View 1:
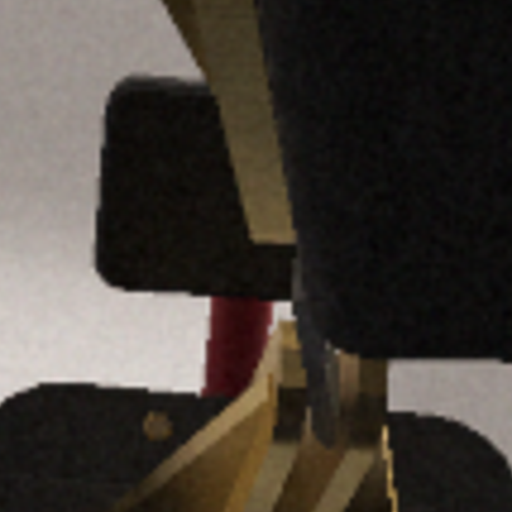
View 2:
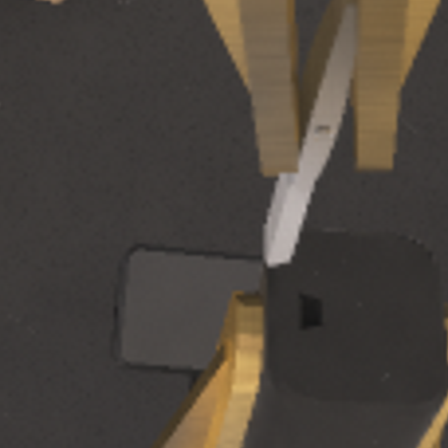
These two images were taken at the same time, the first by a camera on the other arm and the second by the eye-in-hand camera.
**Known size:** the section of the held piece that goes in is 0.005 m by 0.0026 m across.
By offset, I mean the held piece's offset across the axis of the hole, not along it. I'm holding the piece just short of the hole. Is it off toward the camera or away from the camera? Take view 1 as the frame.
It's off away from the camera.
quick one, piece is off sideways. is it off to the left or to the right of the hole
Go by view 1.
to the left
